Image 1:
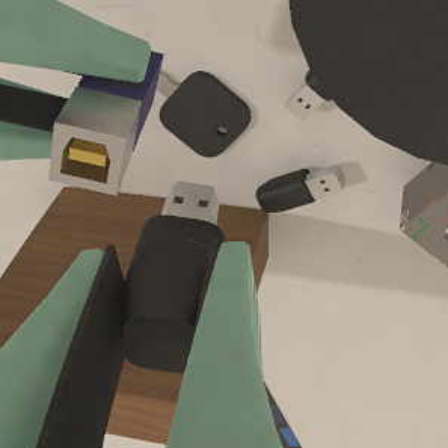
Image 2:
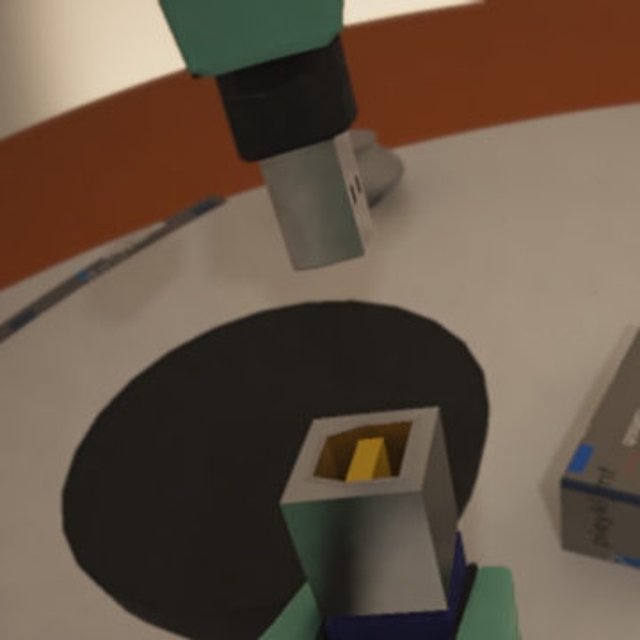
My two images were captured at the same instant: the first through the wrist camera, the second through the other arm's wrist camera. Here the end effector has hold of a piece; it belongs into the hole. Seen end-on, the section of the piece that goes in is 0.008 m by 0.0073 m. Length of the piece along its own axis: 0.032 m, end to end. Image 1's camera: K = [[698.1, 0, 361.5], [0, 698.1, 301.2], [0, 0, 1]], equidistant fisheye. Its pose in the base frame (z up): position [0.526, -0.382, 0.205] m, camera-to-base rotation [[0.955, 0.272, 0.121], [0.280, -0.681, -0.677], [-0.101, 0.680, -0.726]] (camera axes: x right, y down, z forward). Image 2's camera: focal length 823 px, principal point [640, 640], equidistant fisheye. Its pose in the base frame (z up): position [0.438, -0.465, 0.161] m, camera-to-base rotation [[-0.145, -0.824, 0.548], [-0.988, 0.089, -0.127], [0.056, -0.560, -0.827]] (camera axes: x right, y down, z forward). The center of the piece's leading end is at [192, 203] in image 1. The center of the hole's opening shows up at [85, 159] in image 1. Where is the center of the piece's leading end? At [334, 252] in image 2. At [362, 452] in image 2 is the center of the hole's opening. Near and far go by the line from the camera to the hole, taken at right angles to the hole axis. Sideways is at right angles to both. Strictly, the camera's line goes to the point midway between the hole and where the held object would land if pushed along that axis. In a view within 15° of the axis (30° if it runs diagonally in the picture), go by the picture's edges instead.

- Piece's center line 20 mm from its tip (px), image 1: [174, 283]
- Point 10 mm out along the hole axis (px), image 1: [69, 194]
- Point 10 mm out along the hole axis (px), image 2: [337, 346]
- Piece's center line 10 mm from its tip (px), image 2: [306, 158]
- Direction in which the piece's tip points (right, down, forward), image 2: [0.10, 0.66, 0.74]
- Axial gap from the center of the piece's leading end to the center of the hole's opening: 11 mm
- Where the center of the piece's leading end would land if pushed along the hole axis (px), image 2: [354, 352]
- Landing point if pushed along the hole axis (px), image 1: [202, 163]
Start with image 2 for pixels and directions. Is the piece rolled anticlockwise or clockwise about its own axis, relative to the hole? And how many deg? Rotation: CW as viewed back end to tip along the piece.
5.7° anticlockwise
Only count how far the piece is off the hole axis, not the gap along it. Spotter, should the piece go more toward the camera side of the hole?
Yes
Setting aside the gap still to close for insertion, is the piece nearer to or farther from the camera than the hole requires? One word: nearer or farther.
farther
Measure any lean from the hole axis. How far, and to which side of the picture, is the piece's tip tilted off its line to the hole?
5.6° to the right
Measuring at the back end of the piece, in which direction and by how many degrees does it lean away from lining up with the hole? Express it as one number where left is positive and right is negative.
+5.6°
